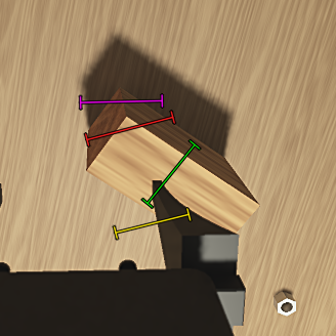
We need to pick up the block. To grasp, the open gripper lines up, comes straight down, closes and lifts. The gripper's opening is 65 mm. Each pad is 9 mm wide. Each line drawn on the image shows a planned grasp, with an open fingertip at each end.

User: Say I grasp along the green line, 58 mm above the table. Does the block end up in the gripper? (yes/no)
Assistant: yes
